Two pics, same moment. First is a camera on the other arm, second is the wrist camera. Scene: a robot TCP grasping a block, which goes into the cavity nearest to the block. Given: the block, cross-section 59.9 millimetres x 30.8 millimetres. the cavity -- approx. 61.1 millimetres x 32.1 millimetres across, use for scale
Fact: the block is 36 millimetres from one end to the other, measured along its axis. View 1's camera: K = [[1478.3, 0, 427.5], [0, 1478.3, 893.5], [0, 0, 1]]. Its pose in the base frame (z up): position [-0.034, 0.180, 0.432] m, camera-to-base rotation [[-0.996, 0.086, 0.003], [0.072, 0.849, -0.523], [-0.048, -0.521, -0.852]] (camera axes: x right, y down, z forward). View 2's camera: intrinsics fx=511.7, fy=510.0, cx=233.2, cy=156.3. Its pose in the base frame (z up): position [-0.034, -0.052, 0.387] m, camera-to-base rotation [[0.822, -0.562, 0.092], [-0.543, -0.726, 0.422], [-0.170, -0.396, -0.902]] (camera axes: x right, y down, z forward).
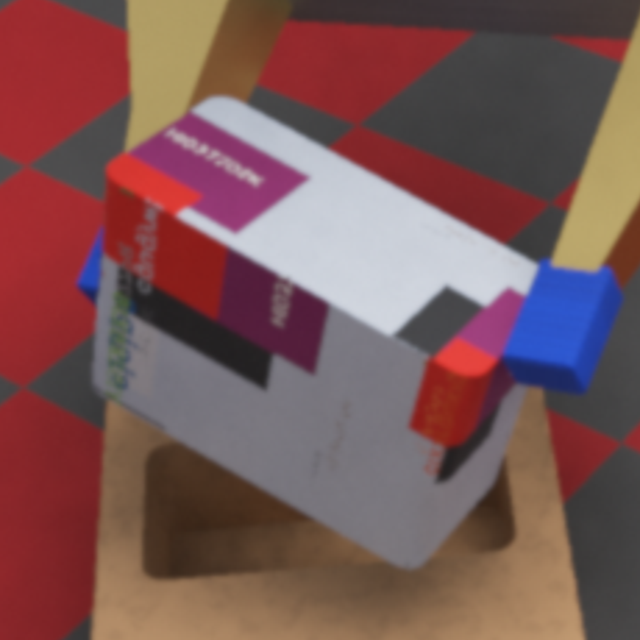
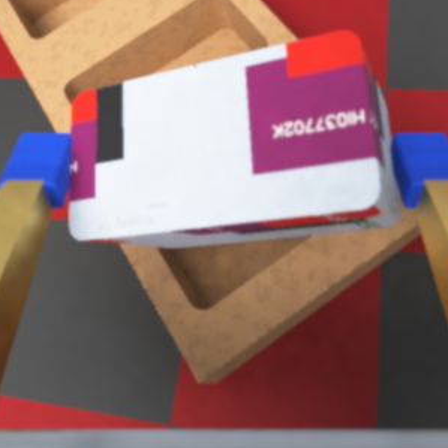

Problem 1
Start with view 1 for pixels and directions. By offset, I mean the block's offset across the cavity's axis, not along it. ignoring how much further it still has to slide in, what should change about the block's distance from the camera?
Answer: make it closer

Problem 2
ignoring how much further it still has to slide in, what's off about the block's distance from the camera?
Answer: it's too far

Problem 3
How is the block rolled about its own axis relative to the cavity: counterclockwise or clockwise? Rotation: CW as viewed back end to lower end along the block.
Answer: clockwise

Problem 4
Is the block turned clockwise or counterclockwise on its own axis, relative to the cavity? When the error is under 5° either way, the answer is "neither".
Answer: clockwise

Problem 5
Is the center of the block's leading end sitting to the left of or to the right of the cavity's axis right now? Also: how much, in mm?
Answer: left, 2.9 mm

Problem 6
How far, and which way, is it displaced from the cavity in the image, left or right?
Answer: 2.9 mm left

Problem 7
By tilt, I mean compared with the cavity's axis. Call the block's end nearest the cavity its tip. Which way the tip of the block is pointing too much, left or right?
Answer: It points too much to the left.

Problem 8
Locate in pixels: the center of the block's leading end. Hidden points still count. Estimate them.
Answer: (298, 430)

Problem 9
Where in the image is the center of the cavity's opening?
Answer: (326, 495)

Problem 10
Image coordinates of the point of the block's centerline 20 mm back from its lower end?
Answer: (320, 323)

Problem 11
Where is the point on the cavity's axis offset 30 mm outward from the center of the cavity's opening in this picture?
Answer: (304, 344)

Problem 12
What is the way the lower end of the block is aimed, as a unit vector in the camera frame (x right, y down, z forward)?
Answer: [-0.24, 0.54, 0.81]

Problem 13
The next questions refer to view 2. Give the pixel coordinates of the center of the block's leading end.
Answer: (266, 175)

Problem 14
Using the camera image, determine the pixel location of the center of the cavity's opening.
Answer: (261, 198)

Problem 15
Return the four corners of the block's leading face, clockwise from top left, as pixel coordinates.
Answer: (158, 135), (384, 92), (403, 226), (161, 249)

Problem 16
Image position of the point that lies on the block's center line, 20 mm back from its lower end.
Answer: (235, 159)

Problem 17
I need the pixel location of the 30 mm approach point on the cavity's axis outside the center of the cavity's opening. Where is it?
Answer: (245, 153)

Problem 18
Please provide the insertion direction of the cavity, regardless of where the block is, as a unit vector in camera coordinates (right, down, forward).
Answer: [0.17, 0.40, 0.90]

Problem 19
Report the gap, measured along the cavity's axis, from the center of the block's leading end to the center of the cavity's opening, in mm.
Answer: 13.5 mm

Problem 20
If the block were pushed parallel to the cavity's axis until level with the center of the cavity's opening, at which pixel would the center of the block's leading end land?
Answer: (272, 193)

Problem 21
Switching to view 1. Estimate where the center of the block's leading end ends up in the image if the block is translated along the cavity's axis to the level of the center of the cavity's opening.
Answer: (308, 494)

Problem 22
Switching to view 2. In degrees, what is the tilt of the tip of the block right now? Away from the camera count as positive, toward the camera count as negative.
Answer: +6°
